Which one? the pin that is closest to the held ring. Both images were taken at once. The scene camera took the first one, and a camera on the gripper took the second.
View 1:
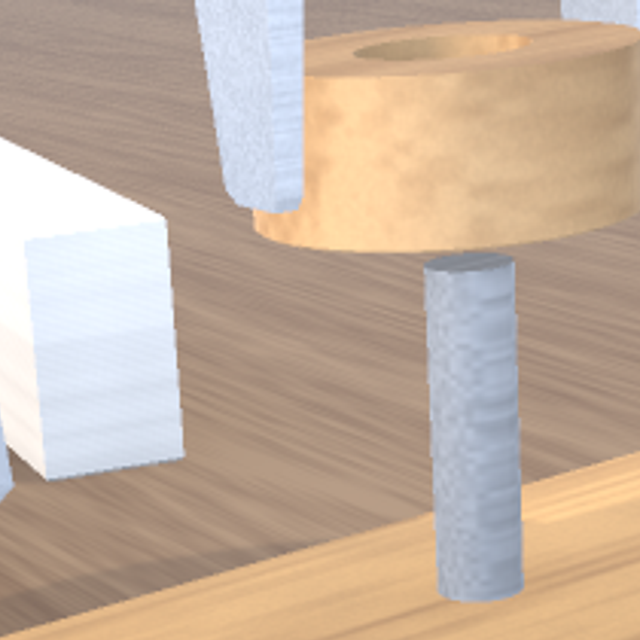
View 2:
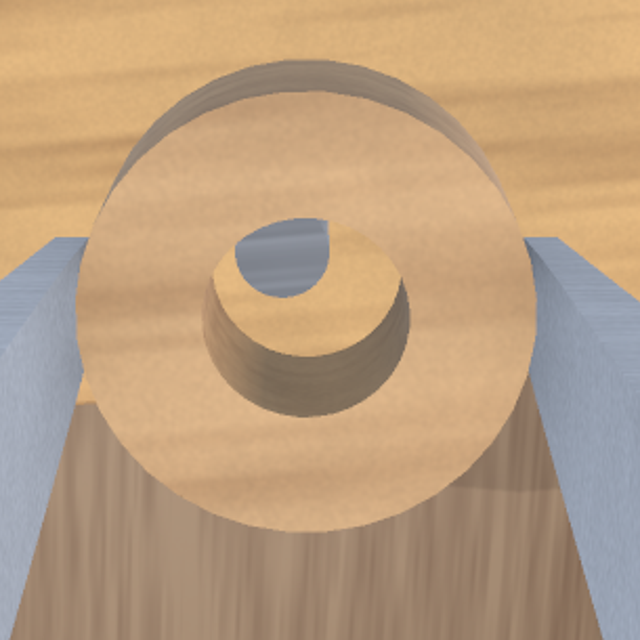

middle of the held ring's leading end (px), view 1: (448, 214)
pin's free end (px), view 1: (468, 262)
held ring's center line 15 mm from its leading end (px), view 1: (443, 78)
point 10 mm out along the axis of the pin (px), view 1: (465, 174)
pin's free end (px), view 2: (282, 252)
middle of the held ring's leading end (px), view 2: (306, 266)
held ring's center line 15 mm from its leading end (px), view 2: (306, 308)
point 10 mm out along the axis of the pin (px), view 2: (281, 277)
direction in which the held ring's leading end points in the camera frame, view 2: [0.01, -0.27, 0.96]
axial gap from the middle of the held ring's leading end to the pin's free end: 5.9 mm
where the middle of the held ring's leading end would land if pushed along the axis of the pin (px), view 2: (306, 251)
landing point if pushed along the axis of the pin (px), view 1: (450, 266)
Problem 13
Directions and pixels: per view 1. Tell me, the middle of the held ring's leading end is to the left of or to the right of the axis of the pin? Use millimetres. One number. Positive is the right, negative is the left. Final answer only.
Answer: -2.1
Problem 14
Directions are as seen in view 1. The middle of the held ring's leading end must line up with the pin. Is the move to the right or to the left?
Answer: right
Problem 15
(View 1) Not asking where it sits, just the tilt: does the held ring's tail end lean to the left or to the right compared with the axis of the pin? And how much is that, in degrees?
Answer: right, 0.1 degrees
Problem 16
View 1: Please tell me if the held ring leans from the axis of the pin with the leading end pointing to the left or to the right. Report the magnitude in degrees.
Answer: left, 0.1 degrees
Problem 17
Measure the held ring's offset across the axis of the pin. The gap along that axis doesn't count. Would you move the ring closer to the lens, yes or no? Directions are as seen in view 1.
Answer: No
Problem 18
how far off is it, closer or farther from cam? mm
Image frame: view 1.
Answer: closer, 1.5 mm
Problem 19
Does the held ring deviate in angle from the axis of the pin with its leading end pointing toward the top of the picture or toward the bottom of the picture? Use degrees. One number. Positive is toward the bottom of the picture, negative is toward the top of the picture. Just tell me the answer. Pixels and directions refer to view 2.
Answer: -0.3
